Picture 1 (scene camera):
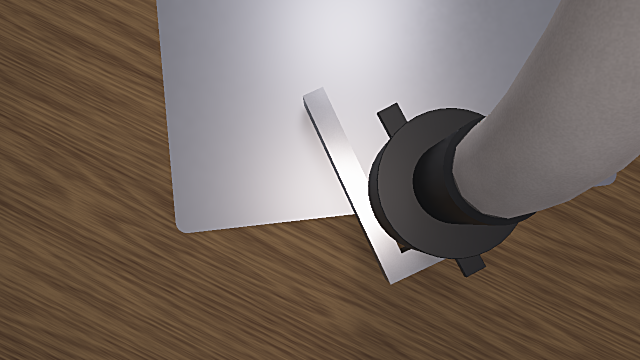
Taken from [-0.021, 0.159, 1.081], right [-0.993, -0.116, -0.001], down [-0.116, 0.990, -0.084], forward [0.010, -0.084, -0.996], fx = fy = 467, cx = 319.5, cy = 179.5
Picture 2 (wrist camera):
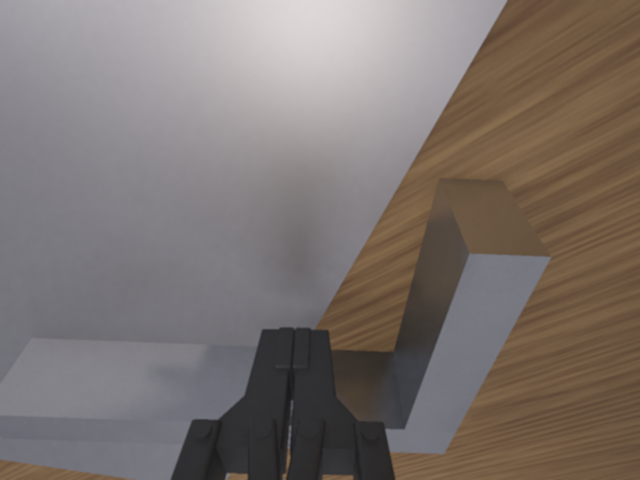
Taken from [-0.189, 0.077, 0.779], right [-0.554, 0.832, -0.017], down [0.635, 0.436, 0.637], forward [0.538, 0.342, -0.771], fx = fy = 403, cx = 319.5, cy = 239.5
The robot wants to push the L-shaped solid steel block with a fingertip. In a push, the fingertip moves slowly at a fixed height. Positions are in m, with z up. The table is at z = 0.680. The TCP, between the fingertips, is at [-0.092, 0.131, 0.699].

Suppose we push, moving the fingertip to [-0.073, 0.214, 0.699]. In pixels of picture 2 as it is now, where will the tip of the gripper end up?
[441, 435]

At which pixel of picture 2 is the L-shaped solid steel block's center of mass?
[292, 372]

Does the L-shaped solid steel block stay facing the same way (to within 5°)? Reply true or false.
false

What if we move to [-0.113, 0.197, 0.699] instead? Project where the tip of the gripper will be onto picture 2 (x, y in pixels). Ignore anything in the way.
[486, 379]

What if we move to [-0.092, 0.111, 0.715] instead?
[232, 368]
